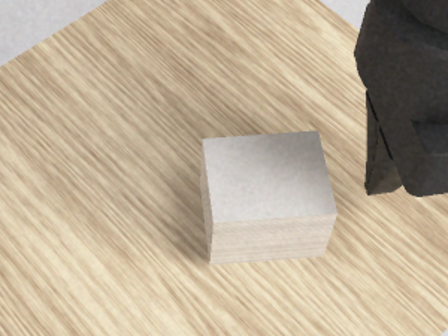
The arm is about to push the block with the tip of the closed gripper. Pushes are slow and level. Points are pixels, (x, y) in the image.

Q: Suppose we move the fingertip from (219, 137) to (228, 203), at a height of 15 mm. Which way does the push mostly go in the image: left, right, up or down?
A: down

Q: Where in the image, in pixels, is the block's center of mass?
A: (263, 198)

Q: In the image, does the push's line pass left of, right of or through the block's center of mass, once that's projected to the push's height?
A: Left of it

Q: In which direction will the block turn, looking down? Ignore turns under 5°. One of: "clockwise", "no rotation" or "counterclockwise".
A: counterclockwise
